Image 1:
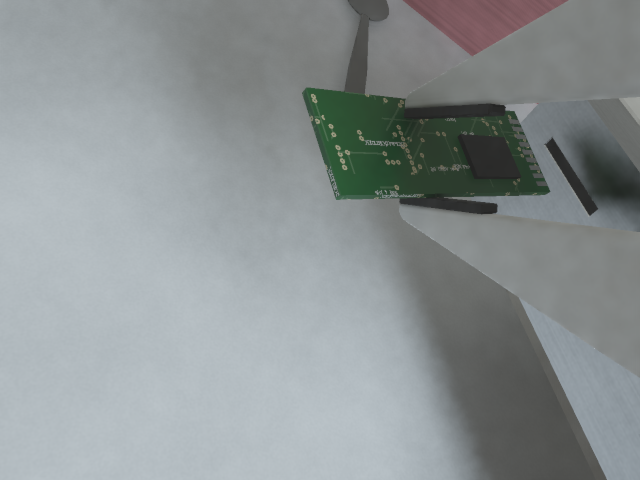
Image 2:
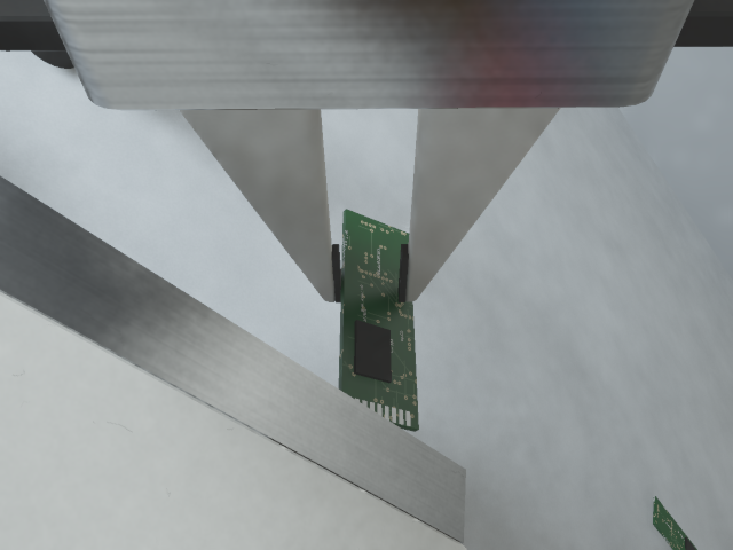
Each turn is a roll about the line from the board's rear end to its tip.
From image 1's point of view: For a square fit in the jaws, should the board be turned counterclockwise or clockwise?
clockwise

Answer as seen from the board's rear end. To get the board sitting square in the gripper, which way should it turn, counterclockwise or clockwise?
clockwise

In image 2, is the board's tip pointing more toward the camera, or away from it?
toward

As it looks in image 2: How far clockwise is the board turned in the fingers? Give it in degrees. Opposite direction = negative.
32

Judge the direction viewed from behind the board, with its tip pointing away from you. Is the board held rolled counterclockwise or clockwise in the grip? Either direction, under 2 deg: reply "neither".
counterclockwise
